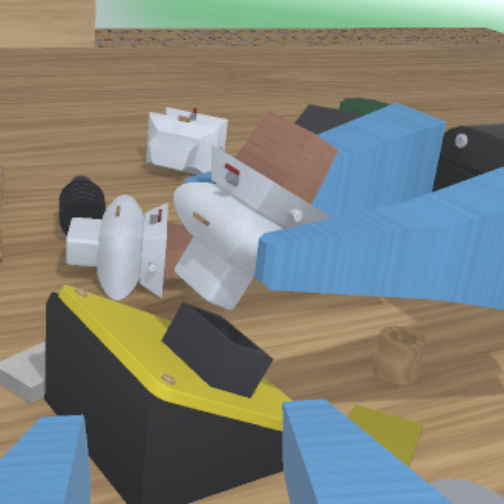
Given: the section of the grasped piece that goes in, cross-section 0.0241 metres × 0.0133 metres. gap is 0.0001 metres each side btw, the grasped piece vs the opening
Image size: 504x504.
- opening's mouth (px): (227,330)
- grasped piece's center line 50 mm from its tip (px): (289,152)
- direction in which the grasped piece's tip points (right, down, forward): [-0.51, 0.84, 0.17]
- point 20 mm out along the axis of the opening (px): (260,273)
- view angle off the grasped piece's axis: 82.0°
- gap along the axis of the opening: 5.1 mm
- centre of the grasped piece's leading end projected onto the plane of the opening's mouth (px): (196,306)
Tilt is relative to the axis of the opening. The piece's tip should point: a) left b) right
b
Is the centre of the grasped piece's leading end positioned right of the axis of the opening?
no
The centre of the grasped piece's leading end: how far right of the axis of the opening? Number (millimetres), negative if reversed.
-12.0
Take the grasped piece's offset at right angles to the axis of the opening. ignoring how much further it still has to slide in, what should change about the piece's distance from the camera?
make it closer
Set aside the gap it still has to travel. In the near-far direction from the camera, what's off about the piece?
It's too far from the camera.
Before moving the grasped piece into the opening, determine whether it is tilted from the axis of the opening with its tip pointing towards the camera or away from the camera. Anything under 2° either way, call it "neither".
neither
